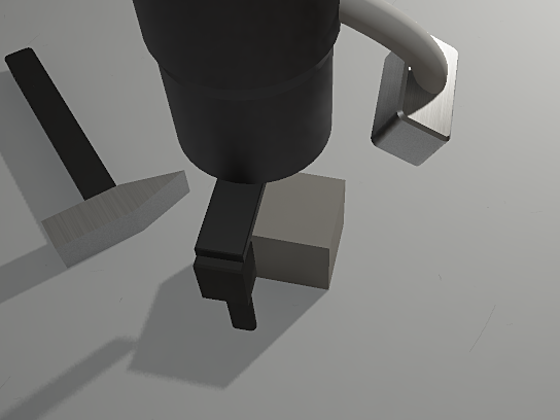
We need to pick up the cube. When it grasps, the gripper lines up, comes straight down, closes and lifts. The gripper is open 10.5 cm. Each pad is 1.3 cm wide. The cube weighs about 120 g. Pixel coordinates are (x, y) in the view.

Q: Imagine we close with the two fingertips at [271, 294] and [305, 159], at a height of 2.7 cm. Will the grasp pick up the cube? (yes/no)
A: yes
